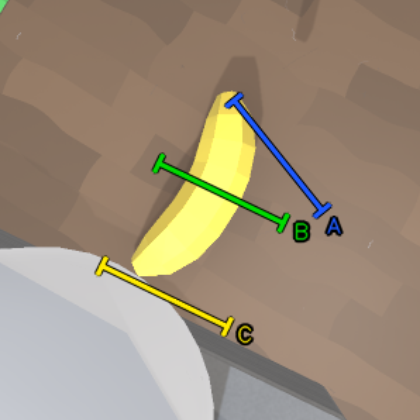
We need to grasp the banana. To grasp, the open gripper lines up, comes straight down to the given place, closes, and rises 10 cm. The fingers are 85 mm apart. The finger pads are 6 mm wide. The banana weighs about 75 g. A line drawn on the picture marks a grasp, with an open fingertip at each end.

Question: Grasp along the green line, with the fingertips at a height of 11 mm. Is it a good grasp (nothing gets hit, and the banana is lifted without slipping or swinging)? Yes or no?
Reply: Yes
